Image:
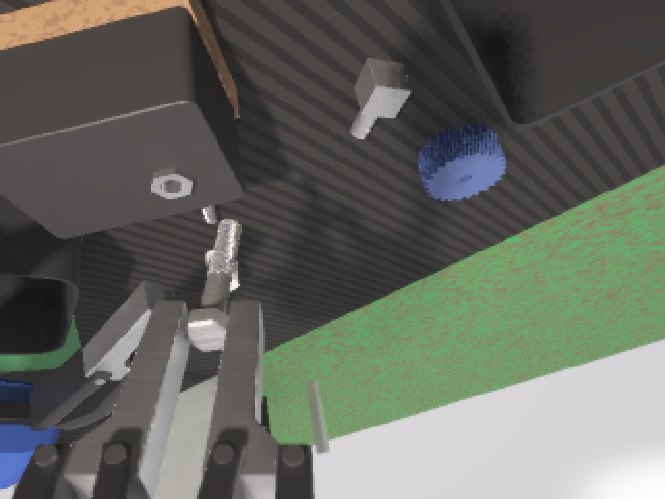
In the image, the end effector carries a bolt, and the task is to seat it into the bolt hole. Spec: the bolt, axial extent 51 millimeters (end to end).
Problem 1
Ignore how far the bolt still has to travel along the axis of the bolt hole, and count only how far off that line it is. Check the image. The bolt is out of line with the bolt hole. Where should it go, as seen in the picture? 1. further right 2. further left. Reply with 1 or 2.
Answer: 2

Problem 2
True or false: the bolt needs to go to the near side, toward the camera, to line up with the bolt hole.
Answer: False

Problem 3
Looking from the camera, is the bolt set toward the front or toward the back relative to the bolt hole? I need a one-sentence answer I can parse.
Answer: It is set toward the front.

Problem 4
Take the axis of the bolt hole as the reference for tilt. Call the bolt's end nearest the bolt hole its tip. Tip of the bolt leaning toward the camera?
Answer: No

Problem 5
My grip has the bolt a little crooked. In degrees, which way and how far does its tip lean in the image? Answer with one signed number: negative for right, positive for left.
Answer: -12.1°

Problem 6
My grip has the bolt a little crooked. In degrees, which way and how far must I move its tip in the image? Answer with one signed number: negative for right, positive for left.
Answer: 12.1°

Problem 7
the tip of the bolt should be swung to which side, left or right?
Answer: left
